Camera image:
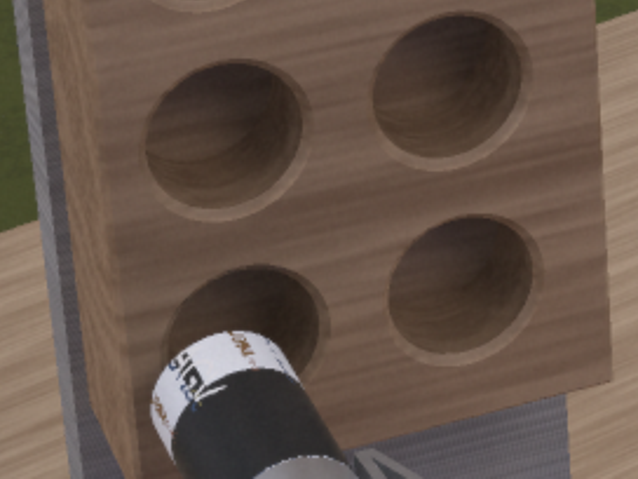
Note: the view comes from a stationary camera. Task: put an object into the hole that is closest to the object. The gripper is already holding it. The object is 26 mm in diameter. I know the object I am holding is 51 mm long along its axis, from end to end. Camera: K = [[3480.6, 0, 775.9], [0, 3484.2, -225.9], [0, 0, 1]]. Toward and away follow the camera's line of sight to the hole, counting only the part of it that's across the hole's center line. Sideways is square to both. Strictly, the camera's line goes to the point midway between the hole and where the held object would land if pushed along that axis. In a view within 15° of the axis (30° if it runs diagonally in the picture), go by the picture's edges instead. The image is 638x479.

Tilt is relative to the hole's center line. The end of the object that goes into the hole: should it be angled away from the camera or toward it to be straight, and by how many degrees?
Away from the camera, 6°

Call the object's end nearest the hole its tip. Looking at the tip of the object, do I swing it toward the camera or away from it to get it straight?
Away

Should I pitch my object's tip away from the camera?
Yes.

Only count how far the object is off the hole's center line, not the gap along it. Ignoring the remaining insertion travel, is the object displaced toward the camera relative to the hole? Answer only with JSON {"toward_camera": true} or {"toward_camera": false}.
{"toward_camera": false}

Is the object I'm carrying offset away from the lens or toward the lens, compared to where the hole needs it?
It's offset away from the lens.

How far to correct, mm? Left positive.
-8.2 mm

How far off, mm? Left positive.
8.2 mm
